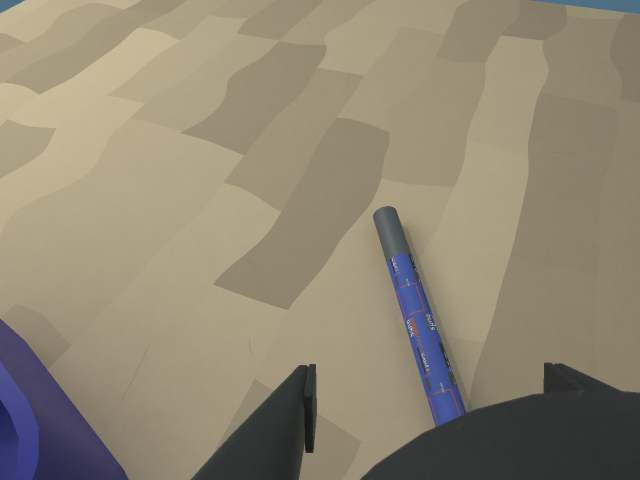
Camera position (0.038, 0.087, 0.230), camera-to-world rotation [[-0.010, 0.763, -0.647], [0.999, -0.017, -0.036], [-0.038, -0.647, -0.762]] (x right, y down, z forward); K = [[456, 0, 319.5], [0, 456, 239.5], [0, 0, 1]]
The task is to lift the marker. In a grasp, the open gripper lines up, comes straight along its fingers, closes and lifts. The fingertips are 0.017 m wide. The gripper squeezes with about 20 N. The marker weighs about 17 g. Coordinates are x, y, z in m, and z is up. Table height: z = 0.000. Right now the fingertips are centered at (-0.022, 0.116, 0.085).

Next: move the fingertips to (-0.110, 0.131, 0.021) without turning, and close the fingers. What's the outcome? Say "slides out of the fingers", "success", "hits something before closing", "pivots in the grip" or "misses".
slides out of the fingers

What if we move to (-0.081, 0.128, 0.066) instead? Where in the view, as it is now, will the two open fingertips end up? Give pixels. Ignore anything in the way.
(346, 274) and (513, 272)

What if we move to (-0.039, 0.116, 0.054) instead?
(320, 378) and (504, 377)

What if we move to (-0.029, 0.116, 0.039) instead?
(321, 416) and (500, 416)

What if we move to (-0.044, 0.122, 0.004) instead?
(335, 409) and (484, 408)

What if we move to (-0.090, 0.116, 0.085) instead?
(319, 232) and (493, 229)

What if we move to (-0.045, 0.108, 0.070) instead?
(296, 345) and (488, 343)

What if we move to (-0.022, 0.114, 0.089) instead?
(307, 384) and (538, 382)
